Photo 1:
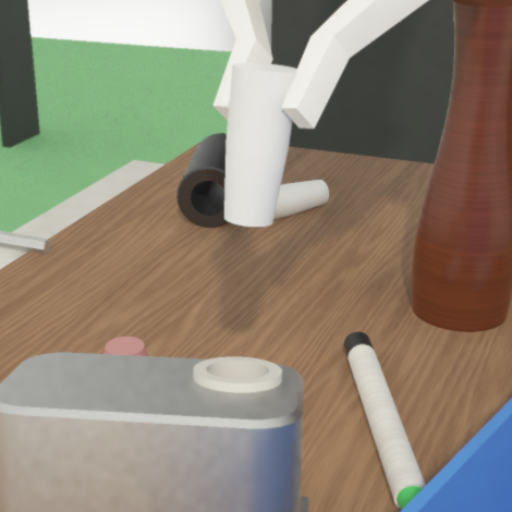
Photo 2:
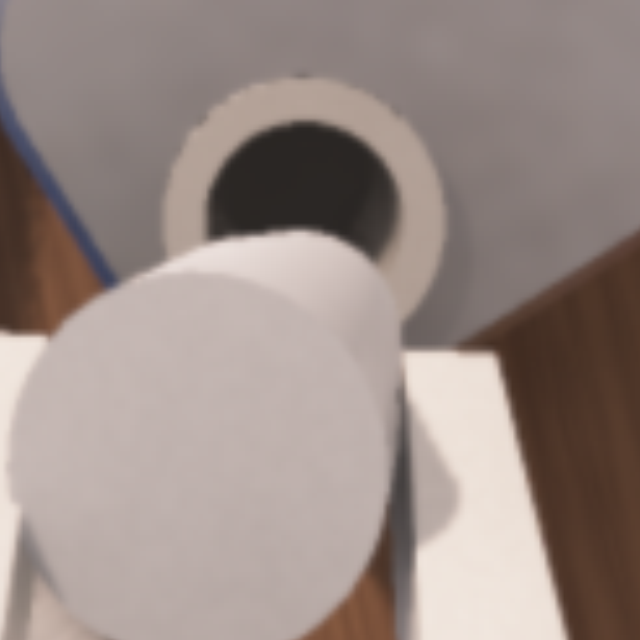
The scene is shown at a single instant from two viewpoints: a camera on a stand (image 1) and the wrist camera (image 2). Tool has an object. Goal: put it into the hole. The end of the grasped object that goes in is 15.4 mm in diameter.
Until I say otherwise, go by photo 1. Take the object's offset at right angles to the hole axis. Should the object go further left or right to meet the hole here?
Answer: left

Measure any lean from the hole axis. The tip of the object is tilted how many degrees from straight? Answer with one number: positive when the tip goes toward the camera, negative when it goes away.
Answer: -7.0°

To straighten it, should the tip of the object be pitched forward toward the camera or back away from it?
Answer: The tip should be pitched forward toward the camera.

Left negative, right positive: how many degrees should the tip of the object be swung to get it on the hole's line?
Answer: 5.3°

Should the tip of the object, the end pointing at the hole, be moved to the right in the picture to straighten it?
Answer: Yes

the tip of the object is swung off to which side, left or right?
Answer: left
